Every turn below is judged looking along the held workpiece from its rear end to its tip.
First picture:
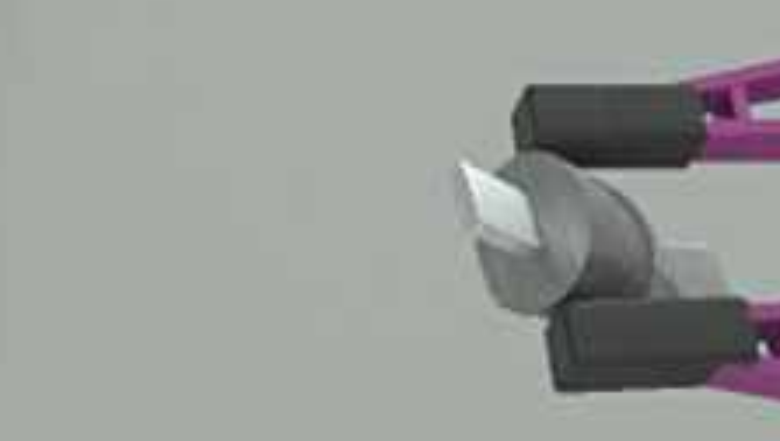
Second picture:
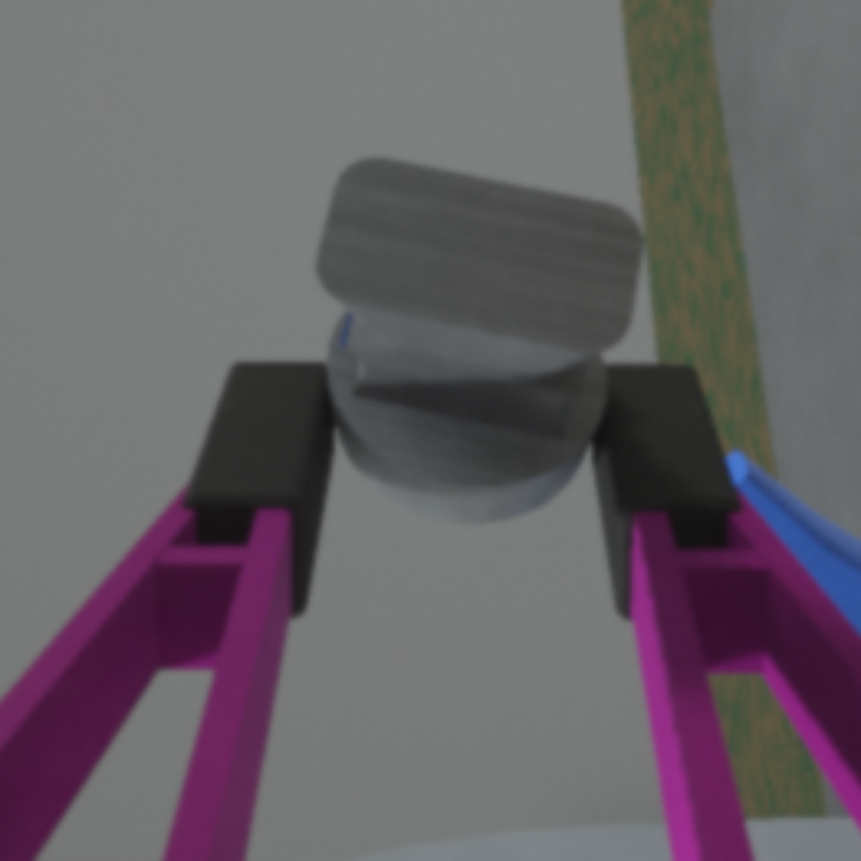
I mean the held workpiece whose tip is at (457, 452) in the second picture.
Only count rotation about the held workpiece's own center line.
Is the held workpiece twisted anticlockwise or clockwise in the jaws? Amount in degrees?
clockwise, 11°
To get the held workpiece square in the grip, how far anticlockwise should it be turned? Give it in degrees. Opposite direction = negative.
11
